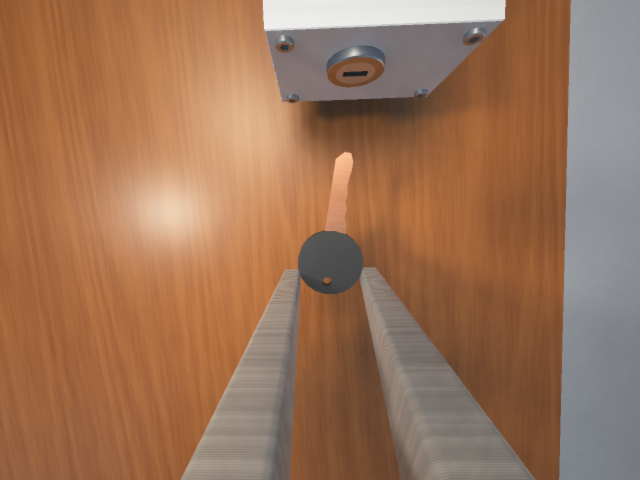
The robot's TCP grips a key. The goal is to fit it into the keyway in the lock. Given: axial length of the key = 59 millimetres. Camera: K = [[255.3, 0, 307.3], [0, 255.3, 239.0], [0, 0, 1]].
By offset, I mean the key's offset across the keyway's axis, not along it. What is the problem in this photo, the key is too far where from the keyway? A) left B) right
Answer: A
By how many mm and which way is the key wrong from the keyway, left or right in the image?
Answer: 3.4 mm left
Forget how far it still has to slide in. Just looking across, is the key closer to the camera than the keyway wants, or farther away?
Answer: farther away
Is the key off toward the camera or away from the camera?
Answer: away from the camera
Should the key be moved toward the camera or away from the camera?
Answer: toward the camera
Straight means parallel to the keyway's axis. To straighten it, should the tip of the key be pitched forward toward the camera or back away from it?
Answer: The tip should be pitched back away from the camera.
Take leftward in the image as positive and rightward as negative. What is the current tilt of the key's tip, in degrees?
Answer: -11°
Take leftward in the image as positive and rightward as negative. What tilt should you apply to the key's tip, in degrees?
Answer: 11°
